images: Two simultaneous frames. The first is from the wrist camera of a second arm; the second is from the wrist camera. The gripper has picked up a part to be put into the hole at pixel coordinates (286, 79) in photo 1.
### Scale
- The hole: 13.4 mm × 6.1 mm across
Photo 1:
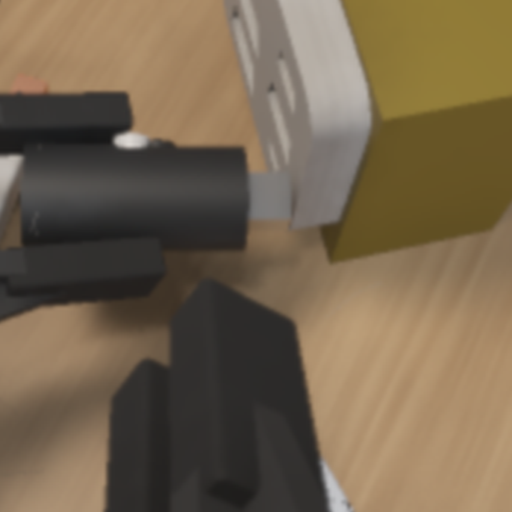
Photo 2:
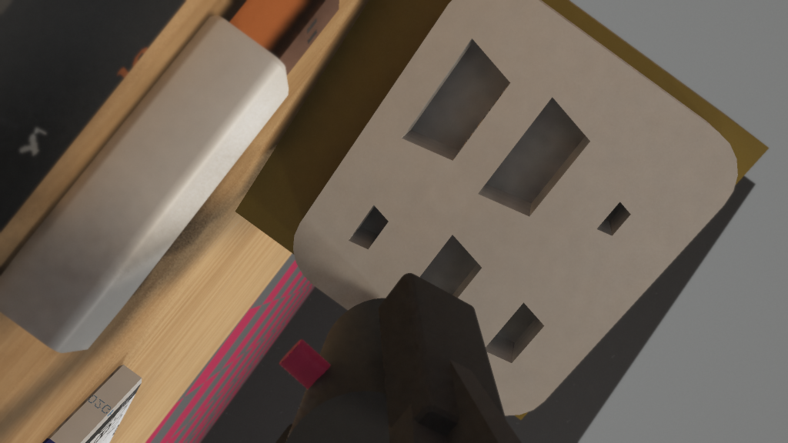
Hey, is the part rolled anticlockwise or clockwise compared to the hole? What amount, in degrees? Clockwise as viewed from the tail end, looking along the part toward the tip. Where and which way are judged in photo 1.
clockwise, 8°
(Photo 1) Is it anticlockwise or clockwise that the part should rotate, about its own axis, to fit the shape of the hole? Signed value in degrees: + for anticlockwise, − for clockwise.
8
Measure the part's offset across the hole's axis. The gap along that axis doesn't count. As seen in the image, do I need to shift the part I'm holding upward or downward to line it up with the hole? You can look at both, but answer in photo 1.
upward
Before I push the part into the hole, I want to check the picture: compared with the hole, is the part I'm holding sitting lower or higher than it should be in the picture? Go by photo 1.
lower
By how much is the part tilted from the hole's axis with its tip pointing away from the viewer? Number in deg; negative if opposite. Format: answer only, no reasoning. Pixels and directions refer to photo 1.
-1
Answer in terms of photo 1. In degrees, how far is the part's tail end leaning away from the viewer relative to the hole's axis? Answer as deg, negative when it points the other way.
1
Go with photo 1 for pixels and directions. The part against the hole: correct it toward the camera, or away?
toward the camera
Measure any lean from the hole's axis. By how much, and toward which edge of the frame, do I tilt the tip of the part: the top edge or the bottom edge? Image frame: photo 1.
12° toward the top edge
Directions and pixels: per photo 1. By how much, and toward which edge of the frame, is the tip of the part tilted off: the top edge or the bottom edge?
12° toward the bottom edge
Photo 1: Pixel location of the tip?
[288, 198]
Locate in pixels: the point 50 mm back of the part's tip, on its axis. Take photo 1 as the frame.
[52, 197]
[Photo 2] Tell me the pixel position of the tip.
[378, 334]
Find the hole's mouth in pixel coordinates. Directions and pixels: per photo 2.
[515, 335]
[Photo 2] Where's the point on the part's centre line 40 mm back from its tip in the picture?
[363, 416]
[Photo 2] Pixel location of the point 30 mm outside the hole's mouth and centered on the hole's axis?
[505, 412]
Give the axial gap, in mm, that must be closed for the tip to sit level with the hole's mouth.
1.8 mm
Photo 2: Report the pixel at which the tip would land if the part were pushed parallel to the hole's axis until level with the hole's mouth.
[380, 331]
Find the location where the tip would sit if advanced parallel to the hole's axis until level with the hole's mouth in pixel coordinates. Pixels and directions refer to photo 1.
[297, 197]
